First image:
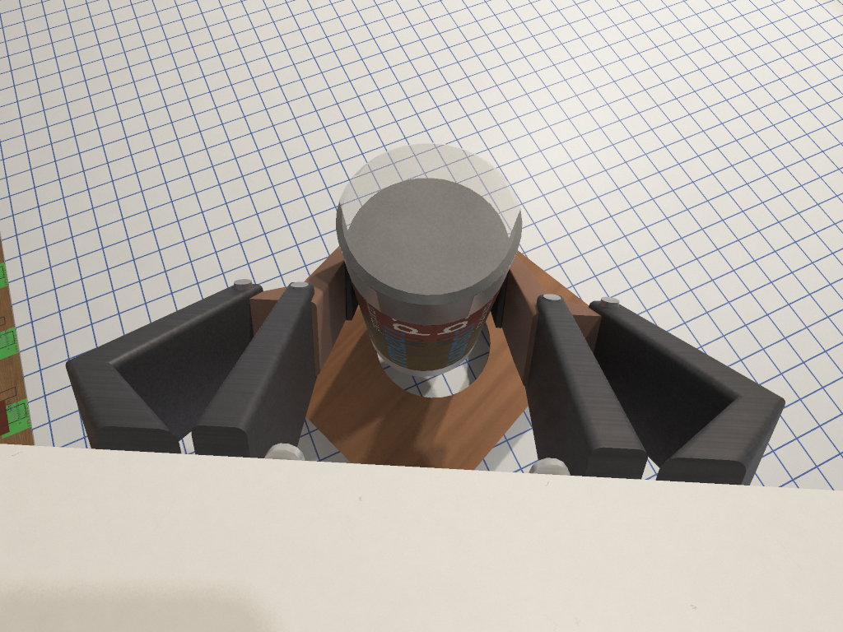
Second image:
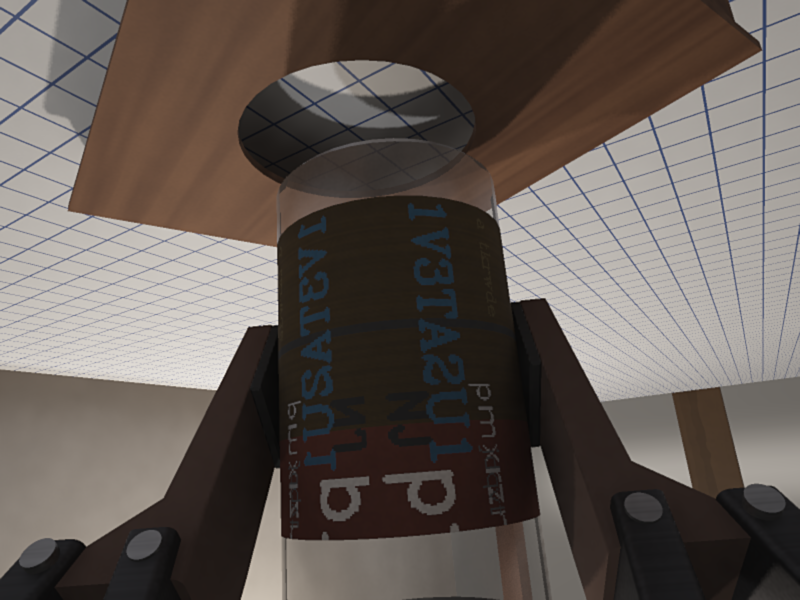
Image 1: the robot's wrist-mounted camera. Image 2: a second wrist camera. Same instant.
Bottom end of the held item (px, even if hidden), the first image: (423, 323)
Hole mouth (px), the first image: (433, 340)
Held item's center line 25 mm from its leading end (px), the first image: (424, 304)
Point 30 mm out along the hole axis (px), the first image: (435, 320)
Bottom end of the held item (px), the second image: (385, 194)
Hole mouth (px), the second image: (359, 142)
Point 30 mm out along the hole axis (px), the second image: (366, 258)
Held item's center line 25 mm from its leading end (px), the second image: (393, 292)
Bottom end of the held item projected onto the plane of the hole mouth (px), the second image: (382, 150)
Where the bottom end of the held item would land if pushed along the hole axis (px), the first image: (423, 331)

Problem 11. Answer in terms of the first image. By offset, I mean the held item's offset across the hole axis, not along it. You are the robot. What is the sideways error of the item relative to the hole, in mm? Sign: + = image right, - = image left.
-5 mm

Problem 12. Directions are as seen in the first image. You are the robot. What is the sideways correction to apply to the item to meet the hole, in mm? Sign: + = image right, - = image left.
+5 mm

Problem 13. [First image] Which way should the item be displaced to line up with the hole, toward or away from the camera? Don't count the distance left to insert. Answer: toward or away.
toward

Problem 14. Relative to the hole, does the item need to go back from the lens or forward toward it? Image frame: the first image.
Forward toward the lens, 4 mm.

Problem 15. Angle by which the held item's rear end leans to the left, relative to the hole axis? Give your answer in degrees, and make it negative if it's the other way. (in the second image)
0.0

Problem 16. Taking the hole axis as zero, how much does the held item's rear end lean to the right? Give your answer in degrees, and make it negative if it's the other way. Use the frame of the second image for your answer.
0.0
